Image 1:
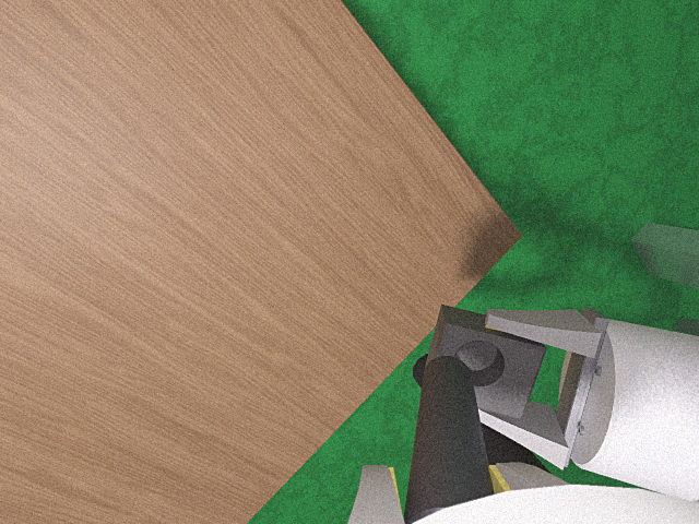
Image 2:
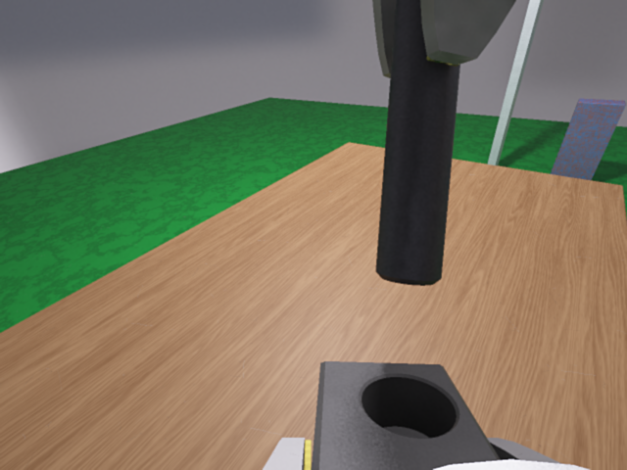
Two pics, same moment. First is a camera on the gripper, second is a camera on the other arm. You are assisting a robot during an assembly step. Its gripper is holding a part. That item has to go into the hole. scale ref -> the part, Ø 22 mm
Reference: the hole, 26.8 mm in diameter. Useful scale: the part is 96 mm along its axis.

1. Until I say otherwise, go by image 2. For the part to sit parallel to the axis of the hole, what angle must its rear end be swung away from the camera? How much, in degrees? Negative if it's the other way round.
-5.9
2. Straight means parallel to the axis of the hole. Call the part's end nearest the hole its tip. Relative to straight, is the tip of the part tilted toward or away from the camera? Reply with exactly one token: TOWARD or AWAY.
TOWARD
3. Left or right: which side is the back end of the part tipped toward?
Right
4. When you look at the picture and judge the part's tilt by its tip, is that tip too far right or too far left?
The tip is too far left.
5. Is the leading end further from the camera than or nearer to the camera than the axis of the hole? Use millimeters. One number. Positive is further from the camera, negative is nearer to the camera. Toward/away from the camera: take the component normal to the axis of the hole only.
+21.2
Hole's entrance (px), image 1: (479, 364)
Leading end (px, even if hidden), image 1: (447, 376)
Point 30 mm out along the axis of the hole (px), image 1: (490, 394)
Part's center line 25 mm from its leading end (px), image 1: (448, 402)
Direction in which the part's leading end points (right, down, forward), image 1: [0.26, -0.09, 0.96]
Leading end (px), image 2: (407, 279)
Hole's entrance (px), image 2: (407, 401)
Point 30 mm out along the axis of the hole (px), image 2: (410, 304)
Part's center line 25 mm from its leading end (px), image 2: (413, 208)
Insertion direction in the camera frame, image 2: [0.01, 0.99, 0.14]
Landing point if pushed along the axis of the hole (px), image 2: (404, 363)
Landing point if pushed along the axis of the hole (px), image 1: (442, 349)
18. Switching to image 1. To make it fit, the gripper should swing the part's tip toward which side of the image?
Left
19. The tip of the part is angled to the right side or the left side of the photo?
It is angled to the right side.
